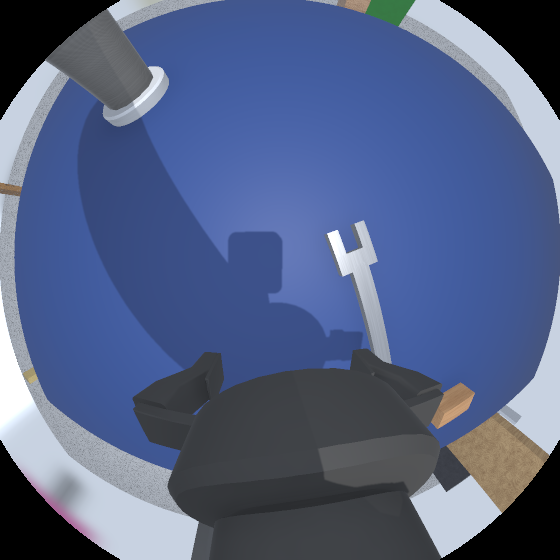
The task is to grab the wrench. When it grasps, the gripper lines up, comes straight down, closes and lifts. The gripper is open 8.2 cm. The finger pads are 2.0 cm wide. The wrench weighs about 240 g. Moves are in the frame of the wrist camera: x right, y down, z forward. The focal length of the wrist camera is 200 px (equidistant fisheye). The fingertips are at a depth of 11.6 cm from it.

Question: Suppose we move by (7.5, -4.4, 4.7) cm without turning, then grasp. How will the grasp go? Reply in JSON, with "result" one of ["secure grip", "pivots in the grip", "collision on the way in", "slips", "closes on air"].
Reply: {"result": "secure grip"}

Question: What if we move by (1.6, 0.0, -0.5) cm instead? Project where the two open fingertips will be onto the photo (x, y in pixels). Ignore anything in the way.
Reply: (246, 371) and (375, 363)

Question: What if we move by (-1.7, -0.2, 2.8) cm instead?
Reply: (211, 347) and (317, 347)

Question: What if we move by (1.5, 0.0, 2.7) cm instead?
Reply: (251, 352) and (356, 348)

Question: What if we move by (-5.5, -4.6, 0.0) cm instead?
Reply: (145, 291) and (264, 293)

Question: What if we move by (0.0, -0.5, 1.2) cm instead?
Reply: (226, 353) and (345, 350)

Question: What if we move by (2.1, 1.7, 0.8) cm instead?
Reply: (258, 385) and (371, 376)
